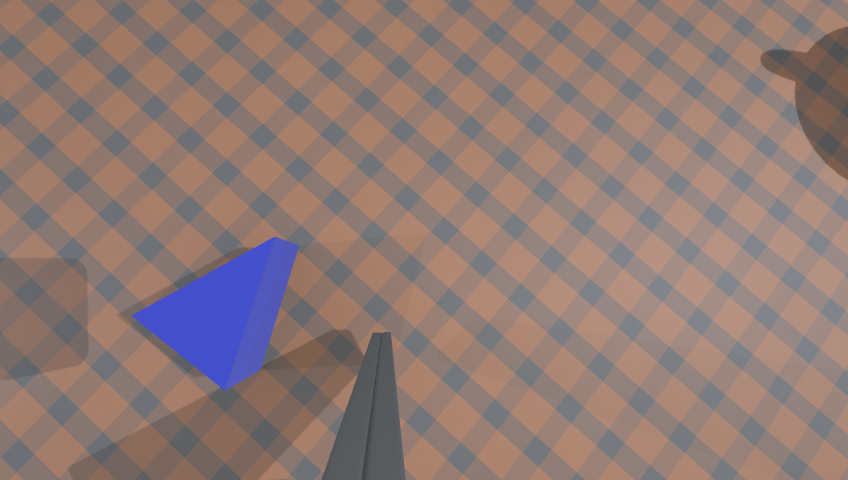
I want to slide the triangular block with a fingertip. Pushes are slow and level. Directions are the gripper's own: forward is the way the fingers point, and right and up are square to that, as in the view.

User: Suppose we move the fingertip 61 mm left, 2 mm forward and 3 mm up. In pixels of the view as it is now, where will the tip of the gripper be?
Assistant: (220, 343)

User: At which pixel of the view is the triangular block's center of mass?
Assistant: (231, 309)

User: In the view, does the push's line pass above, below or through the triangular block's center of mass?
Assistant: Below it

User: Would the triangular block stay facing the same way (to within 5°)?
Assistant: No

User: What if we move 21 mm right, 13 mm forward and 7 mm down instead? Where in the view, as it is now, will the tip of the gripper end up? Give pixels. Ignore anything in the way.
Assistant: (435, 339)

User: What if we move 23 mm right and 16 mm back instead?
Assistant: (449, 379)

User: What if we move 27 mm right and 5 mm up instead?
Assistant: (453, 335)

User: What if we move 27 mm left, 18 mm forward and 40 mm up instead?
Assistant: (312, 235)

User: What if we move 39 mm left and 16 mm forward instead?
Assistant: (292, 325)
